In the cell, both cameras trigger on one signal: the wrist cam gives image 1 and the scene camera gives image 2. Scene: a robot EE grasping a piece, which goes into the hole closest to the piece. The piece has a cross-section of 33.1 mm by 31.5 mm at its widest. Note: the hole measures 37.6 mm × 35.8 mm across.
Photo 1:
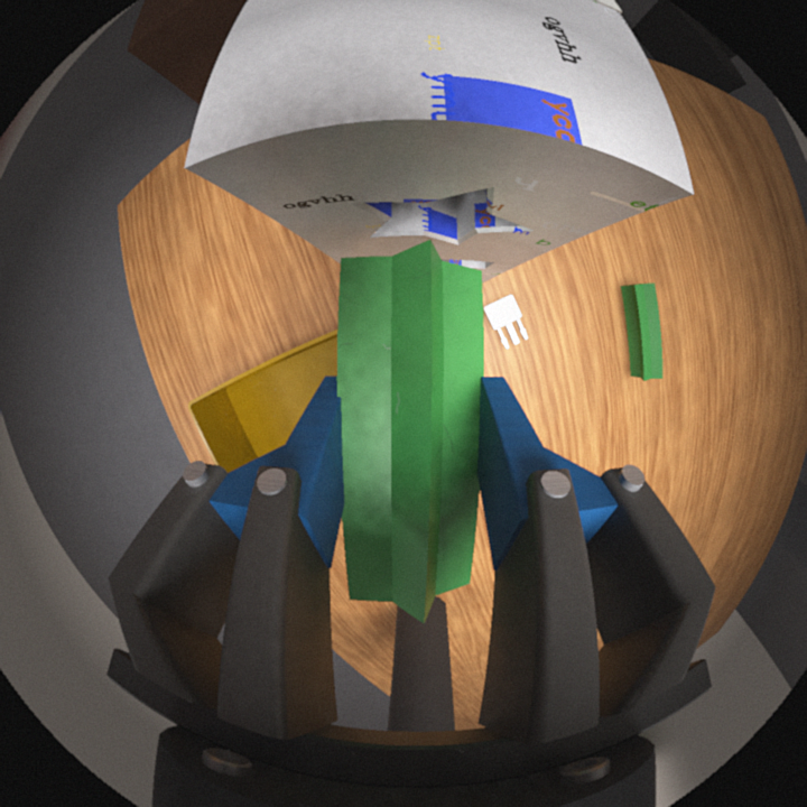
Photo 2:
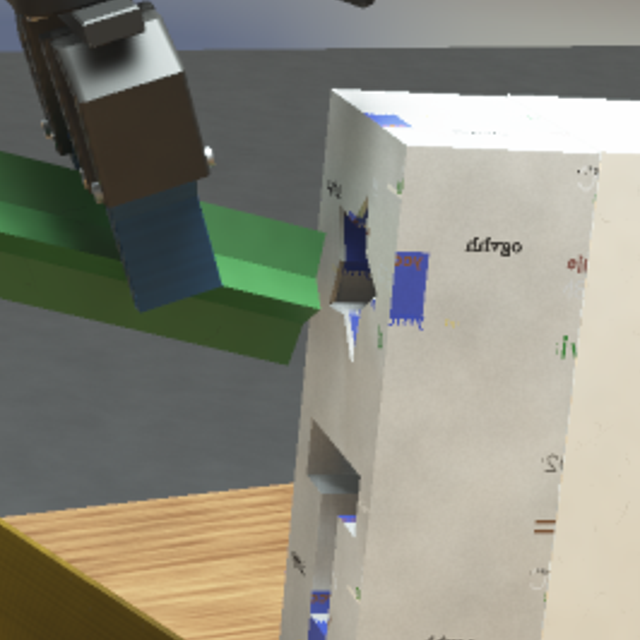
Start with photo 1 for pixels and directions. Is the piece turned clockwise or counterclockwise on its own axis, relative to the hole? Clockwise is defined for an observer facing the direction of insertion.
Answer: counterclockwise
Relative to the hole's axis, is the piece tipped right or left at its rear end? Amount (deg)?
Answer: right, 1 deg
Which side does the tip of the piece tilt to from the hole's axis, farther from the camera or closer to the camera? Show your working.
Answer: If it were straight, the piece would be seen about 81° from end-on
It's seen about 69° from end-on
Its rear end leans 81 - 69 = 12° closer to the camera, so its tip points farther from the camera
=> farther
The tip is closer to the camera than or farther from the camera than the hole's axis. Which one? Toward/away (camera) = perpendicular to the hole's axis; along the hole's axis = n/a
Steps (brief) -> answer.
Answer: Photo 1: tip at (409,270), hole at (441,222)
Photo 2: tip at (301,295), hole at (352,272)
Let g be the gap along the axis, d the offset away from photo 1's camera, and s the offset to the right in photo 1
s ≈ -7.3 mm
In photo 1 it looks 11.9 mm out along the axis: 0.95 g + 0.32 d + 0.02 s = 11.9
In photo 2 it looks 5.8 mm across the axis (down is positive): 0.98 d + 0.21 s = 5.8
Solving: g = 10.2 mm, d = 7.5 mm
=> farther
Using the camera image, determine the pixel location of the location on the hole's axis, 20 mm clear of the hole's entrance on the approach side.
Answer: (441,309)
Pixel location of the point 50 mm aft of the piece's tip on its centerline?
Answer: (408,476)
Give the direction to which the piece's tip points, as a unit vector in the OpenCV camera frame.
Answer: [0.00, -1.00, -0.07]
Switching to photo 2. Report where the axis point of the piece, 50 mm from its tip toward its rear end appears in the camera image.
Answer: (102,246)
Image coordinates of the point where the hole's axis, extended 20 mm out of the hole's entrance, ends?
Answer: (270,269)
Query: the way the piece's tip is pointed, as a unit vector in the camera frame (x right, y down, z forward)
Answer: [0.92, 0.21, 0.32]
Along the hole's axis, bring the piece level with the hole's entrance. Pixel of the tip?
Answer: (341,296)
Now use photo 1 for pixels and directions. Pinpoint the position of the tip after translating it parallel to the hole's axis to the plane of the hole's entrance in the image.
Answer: (409,231)
